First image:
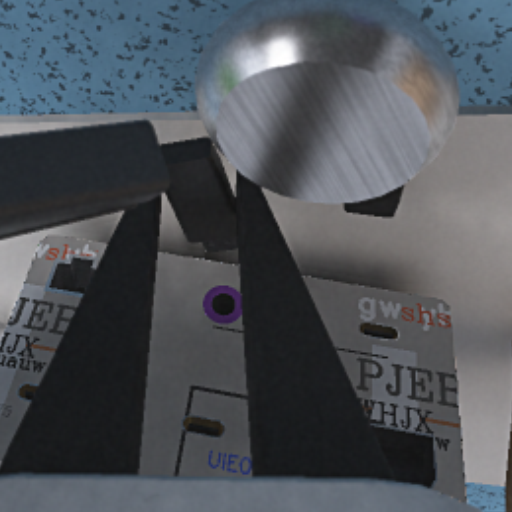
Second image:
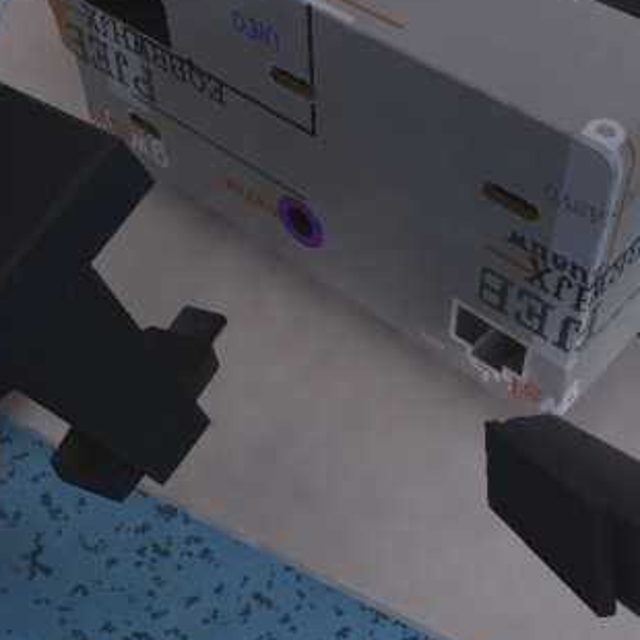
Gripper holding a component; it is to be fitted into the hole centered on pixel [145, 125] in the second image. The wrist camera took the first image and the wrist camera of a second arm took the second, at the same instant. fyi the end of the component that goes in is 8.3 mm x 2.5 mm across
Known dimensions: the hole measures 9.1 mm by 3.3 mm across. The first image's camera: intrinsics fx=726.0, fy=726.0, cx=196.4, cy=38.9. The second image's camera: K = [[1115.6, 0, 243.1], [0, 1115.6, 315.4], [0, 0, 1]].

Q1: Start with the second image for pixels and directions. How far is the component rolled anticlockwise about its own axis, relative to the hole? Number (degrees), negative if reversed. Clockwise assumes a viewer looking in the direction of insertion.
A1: +10
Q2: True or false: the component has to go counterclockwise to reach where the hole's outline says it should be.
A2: False.
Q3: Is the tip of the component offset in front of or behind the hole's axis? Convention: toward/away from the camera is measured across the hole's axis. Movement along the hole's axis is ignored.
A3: In front
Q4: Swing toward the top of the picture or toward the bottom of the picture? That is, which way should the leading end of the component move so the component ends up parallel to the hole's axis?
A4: Down
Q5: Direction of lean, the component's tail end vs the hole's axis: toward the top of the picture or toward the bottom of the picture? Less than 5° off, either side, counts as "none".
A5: Down
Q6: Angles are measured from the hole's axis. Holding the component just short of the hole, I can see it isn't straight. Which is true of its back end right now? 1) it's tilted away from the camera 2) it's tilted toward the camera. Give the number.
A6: 2
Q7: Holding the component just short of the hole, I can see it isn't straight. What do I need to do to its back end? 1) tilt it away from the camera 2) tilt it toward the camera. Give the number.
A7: 1
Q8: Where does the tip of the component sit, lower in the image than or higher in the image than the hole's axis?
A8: Lower
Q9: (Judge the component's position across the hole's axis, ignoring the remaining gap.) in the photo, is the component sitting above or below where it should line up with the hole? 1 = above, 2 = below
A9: 2
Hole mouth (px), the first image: (379, 331)
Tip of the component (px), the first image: (222, 247)
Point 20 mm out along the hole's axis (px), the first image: (394, 288)
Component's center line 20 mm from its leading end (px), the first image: (200, 194)
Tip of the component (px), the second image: (206, 314)
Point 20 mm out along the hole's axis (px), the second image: (61, 184)
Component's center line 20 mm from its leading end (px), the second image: (138, 407)
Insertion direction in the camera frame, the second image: [0.69, -0.59, 0.41]
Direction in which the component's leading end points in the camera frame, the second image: [0.48, -0.69, 0.54]
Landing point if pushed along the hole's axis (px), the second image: (305, 231)
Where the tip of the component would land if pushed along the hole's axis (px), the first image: (219, 298)
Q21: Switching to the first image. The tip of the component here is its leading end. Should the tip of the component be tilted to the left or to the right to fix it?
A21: The tip should be tilted to the left.
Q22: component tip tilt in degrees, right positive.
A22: 15
